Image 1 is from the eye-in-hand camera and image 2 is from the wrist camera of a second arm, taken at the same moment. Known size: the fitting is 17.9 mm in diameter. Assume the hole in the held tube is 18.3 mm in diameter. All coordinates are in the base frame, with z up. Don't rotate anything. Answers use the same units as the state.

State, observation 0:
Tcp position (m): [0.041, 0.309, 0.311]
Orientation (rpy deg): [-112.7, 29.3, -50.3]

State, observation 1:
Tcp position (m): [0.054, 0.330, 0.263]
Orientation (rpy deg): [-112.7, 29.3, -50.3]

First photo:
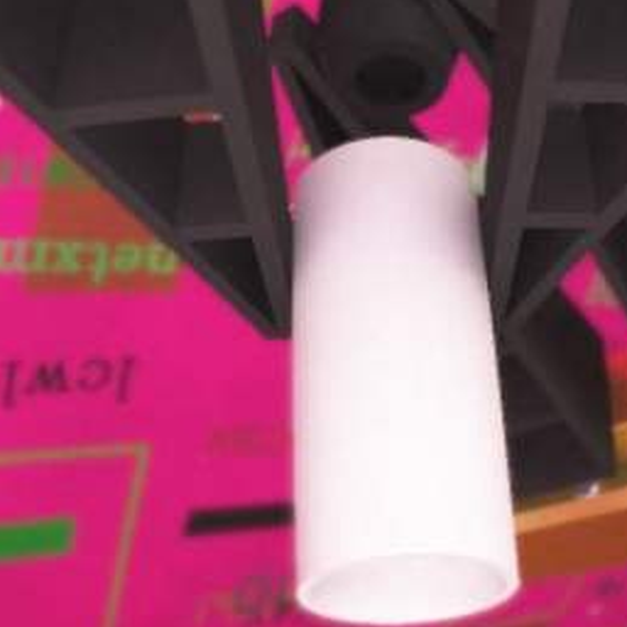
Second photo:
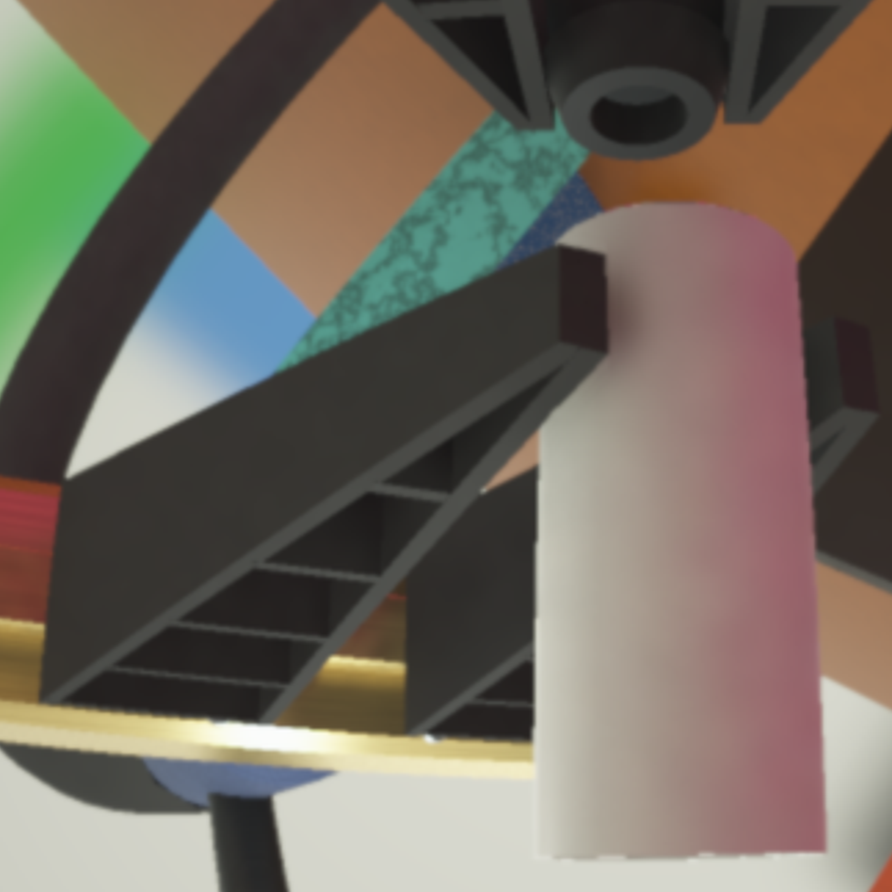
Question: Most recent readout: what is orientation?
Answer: [-112.7, 29.3, -50.3]
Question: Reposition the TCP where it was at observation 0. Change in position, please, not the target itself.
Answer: [-0.013, -0.021, 0.048]
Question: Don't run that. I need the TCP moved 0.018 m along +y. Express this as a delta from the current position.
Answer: [0.000, 0.018, 0.000]
